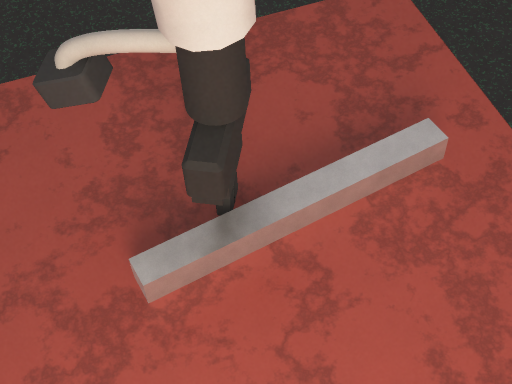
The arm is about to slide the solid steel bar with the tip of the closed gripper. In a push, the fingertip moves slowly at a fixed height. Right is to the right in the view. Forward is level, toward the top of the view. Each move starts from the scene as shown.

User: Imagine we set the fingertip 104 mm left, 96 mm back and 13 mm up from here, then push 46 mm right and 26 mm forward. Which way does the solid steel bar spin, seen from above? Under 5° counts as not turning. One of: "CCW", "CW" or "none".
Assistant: none

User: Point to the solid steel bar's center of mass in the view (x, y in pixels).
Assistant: [297, 205]

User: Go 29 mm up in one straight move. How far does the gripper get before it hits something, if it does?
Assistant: All the way

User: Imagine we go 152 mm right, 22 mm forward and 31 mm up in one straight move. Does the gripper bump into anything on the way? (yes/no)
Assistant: yes
